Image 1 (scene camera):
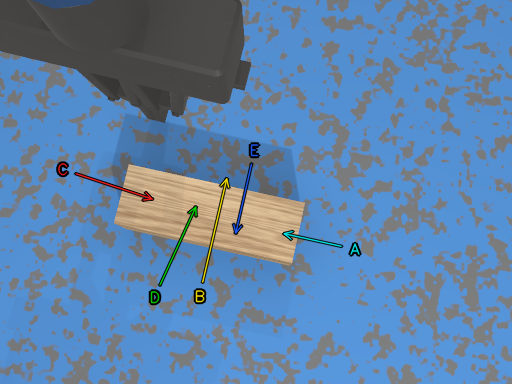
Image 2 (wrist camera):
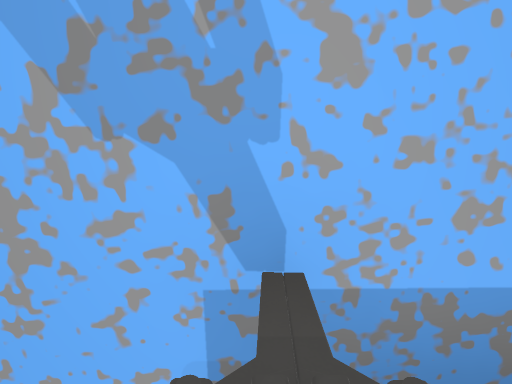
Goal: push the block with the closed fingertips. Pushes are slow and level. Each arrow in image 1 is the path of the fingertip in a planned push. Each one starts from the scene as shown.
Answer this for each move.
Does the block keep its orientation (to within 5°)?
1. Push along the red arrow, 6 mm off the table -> Yes.
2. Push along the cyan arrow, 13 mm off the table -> Yes.
